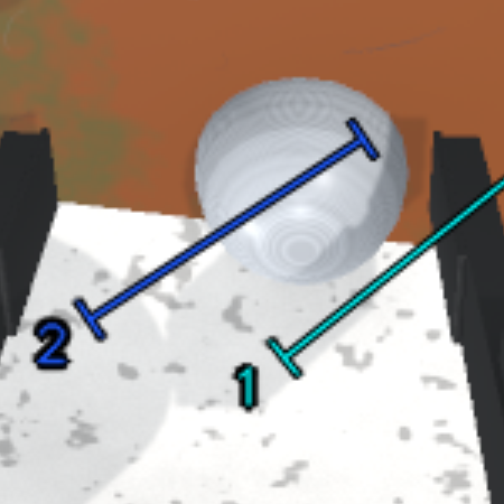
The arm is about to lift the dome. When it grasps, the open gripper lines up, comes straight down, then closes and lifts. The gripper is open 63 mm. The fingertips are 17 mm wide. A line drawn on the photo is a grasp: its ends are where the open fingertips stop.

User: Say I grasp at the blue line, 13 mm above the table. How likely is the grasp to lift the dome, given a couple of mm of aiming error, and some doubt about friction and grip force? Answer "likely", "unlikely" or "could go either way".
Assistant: unlikely
